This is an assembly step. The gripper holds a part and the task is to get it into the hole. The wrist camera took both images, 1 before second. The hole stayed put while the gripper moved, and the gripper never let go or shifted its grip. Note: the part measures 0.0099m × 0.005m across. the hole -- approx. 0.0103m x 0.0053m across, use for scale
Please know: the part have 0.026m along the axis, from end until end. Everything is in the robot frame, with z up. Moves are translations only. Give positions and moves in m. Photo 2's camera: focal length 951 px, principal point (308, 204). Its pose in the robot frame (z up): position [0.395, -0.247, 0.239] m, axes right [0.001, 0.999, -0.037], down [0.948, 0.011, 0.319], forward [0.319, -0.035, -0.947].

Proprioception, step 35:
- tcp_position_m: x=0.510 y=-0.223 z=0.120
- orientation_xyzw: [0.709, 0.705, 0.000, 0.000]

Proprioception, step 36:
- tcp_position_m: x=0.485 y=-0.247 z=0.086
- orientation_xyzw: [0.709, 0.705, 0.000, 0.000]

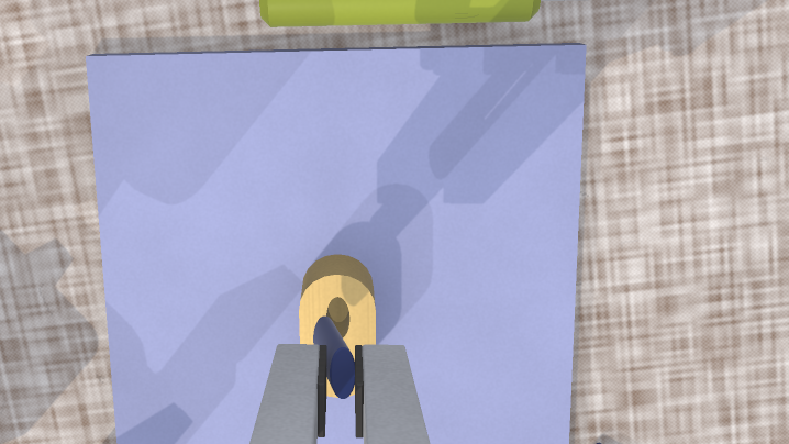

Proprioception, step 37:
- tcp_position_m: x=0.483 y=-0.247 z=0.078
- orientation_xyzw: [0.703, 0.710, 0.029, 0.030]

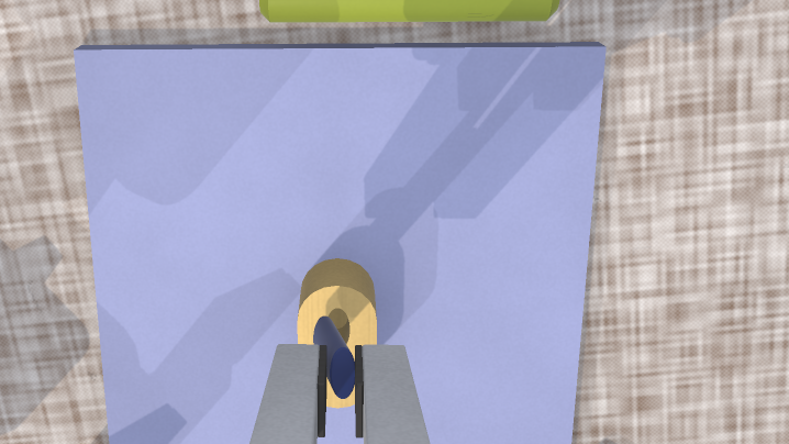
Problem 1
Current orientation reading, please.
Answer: [0.703, 0.710, 0.029, 0.030]
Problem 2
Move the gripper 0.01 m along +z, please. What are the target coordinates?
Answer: x=0.483 y=-0.247 z=0.088
